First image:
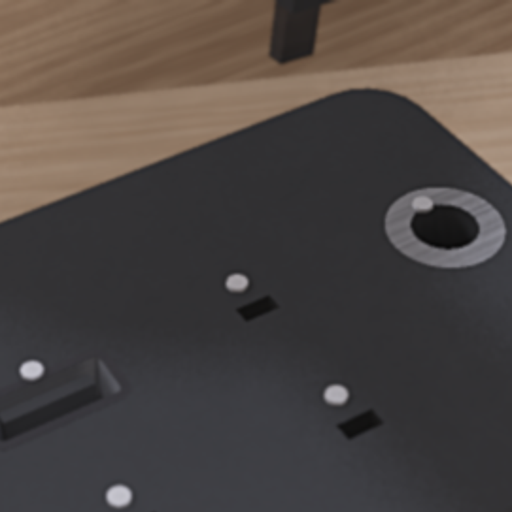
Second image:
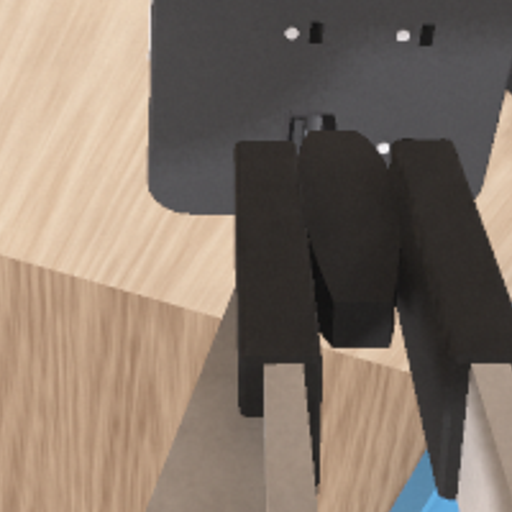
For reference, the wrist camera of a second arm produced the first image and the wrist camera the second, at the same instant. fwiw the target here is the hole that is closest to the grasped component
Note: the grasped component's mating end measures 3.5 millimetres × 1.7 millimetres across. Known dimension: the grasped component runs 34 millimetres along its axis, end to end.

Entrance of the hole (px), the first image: (257, 308)
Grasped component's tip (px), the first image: (291, 56)
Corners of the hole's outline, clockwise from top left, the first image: (235, 309), (269, 294), (280, 307), (246, 322)
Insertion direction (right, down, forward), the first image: [0.03, 0.59, 0.81]
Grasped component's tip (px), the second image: (327, 125)
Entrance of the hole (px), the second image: (316, 32)
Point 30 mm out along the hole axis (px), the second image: (346, 171)
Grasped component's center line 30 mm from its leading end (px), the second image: (356, 294)
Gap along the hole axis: 25 mm
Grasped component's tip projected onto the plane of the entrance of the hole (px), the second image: (304, 13)
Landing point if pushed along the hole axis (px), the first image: (275, 281)
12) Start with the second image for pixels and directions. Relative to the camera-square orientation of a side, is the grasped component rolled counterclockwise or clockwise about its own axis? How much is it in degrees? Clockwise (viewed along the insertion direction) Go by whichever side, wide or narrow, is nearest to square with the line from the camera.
Unclear from this view: probably between 37° clockwise and 4° clockwise. I'd look again from closer, or from another side.
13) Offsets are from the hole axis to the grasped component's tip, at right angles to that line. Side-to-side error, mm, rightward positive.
-1 mm
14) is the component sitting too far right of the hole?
no
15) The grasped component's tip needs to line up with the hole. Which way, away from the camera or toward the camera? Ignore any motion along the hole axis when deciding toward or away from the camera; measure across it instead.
Away
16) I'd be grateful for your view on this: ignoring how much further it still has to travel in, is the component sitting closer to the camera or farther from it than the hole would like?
closer
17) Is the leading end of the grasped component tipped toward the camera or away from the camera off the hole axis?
Away
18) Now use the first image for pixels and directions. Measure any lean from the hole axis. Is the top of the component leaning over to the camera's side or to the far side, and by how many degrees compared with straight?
To the far side, 6 degrees.
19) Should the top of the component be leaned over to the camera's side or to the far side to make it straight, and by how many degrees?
To the camera's side, 6 degrees.
